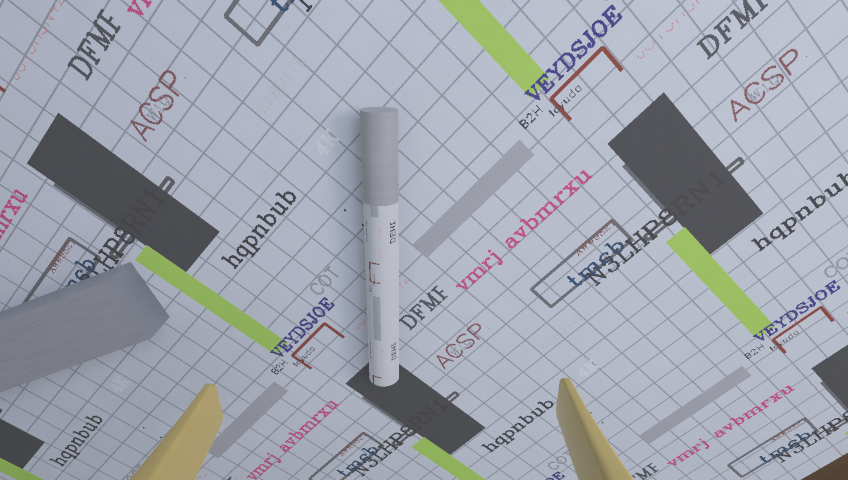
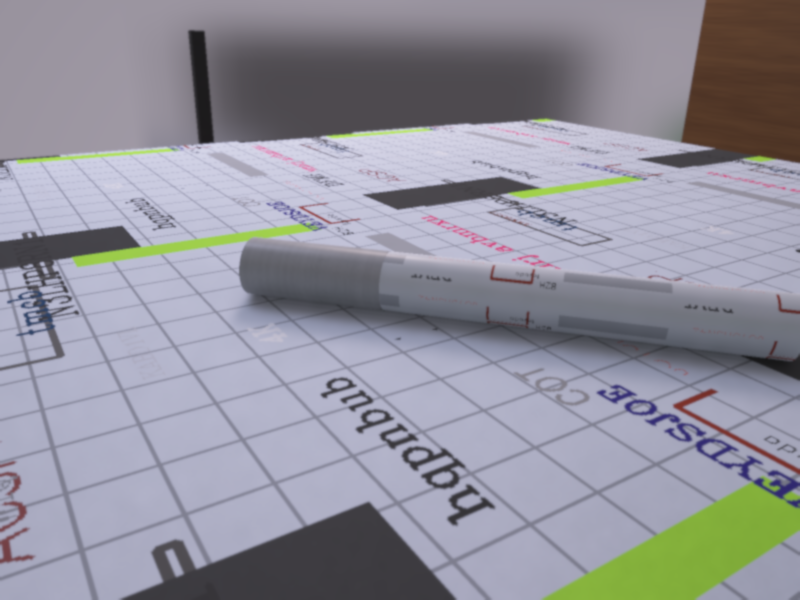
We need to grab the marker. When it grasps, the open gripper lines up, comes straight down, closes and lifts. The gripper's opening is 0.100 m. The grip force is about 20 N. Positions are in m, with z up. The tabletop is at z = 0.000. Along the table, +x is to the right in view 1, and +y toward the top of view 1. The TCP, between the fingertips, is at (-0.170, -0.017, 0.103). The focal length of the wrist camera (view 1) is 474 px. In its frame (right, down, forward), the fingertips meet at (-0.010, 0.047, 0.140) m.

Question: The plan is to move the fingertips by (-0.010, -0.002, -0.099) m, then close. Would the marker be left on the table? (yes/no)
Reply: yes
